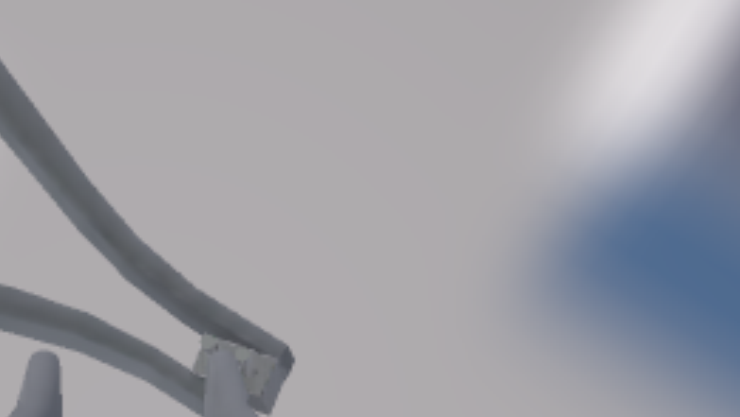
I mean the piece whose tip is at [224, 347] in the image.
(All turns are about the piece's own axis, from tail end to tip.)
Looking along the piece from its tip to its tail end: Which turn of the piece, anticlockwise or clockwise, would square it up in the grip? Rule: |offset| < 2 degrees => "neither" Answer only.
clockwise
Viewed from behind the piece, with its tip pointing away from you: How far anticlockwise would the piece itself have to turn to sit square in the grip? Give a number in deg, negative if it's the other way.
10.4
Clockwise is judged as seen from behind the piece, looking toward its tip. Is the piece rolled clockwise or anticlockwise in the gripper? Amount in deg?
clockwise, 10.4 degrees
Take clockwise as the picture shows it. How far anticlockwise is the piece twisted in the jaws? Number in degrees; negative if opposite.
10.4
